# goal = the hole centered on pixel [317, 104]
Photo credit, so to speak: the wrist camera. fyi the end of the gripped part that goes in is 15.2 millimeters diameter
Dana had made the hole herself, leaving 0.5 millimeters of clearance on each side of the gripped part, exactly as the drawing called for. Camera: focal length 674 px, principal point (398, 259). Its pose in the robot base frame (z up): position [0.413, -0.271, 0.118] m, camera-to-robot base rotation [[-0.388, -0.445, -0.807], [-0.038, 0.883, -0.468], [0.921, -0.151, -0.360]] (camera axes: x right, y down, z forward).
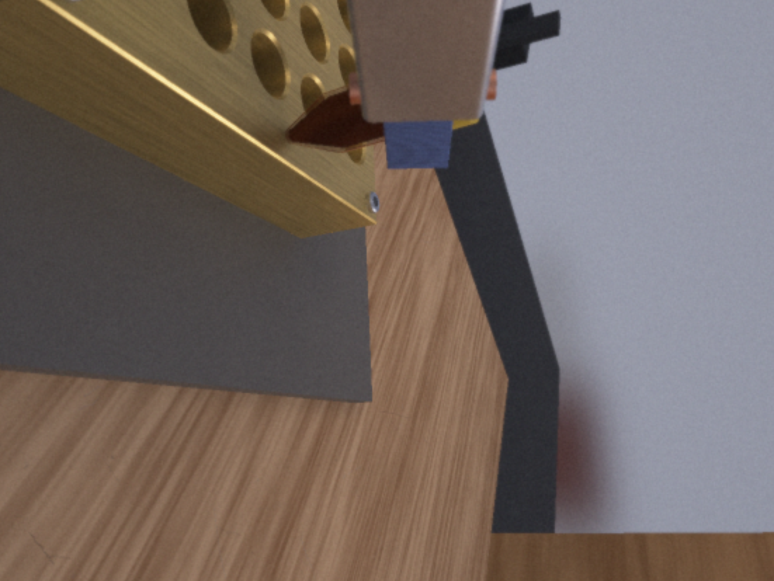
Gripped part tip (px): (289, 136)
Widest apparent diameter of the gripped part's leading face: 15 px
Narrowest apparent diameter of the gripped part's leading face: 8 px
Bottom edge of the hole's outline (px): (324, 132)
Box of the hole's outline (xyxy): [302, 75, 330, 133]
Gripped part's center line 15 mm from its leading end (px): (339, 121)
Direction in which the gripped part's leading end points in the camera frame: [-0.88, 0.17, 0.44]
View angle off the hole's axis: 65°
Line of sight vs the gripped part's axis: 58°
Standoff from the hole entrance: 0.3 mm
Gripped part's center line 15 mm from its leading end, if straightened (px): (342, 123)
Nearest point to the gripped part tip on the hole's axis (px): (318, 104)
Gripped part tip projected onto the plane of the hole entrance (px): (288, 136)
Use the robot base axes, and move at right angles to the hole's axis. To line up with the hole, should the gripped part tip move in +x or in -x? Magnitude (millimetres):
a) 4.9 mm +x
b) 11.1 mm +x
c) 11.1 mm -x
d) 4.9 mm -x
c
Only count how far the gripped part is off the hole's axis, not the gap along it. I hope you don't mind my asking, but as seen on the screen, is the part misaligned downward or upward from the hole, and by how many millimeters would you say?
Downward, 6.3 mm
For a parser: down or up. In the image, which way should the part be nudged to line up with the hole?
up
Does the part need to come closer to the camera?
No.
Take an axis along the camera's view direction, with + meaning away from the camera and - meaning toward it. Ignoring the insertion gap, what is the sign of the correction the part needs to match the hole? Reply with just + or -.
+
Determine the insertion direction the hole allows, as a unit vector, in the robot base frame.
[0.00, 0.00, -1.00]
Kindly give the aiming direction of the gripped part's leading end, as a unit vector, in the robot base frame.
[-0.09, -0.02, -1.00]
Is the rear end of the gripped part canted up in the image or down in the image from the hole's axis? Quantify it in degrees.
2° up
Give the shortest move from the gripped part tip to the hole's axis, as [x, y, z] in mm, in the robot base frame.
[-11.1, -19.7, 0.0]
